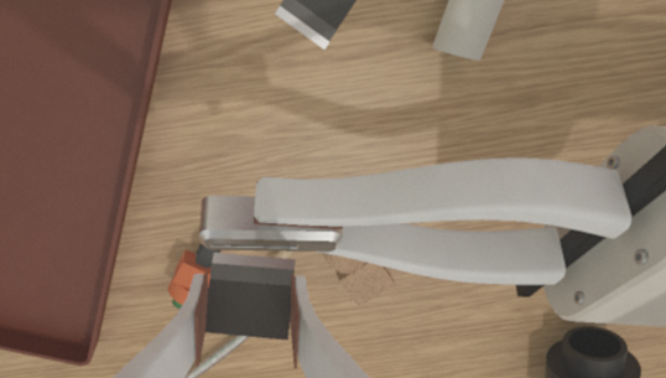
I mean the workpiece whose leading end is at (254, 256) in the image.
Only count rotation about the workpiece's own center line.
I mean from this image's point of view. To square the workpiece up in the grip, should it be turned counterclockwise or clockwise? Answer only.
Clockwise
